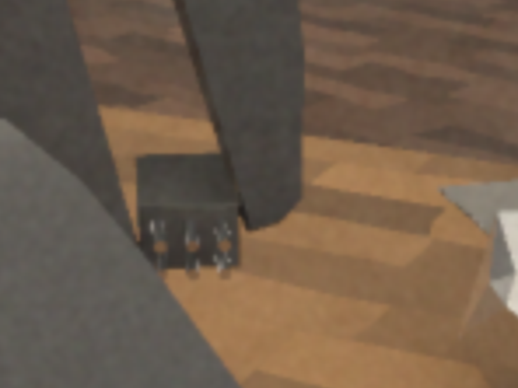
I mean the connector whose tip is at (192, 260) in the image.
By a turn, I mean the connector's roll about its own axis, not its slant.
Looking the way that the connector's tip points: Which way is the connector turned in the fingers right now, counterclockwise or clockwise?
counterclockwise
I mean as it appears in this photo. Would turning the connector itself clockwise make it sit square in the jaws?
no
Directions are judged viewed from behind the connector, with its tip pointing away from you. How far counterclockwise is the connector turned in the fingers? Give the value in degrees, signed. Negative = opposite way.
13
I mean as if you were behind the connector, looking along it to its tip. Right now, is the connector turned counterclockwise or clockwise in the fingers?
counterclockwise
